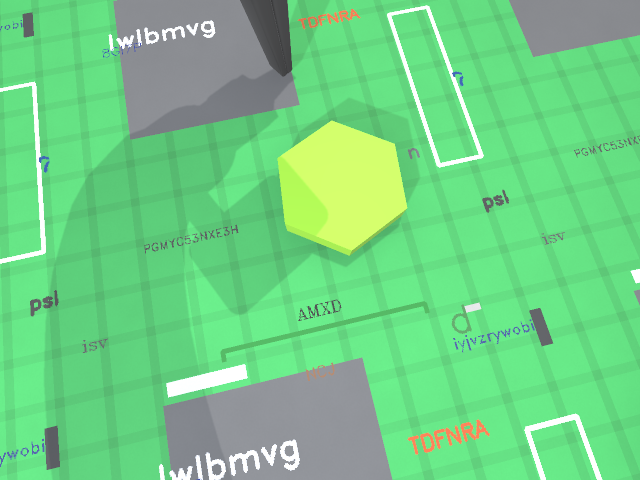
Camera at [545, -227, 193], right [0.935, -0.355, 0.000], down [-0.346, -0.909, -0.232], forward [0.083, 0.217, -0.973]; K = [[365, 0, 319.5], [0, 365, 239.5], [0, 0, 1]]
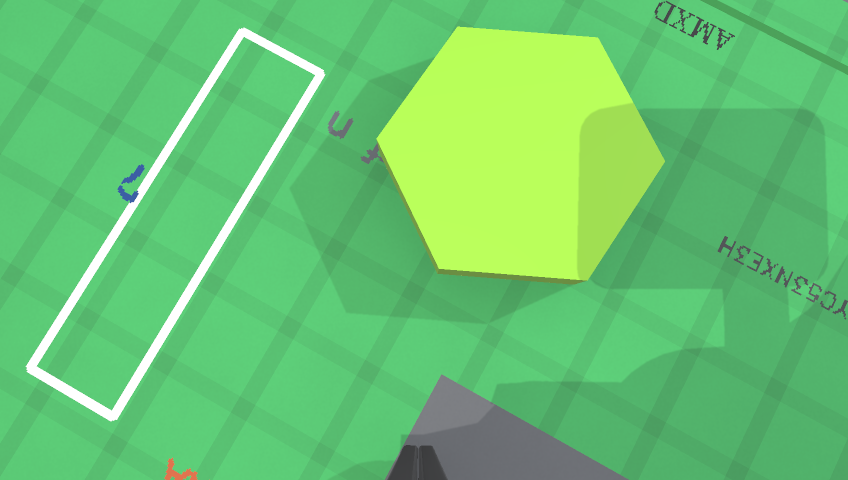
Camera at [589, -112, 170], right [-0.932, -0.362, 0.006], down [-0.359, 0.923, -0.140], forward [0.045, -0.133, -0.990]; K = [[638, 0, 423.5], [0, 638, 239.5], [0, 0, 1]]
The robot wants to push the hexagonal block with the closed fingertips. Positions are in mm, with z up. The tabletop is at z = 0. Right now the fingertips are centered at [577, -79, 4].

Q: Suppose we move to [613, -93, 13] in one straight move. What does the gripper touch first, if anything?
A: Nothing
